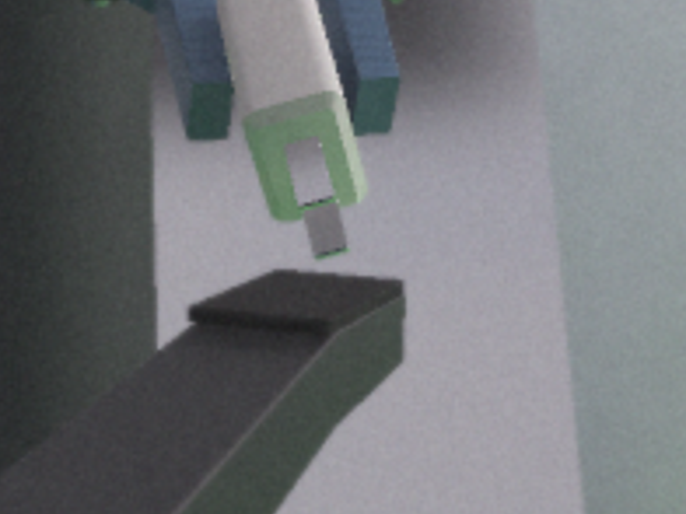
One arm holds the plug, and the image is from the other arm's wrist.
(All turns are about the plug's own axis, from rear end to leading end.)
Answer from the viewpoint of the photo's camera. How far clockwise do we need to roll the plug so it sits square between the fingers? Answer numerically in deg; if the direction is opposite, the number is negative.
18.4
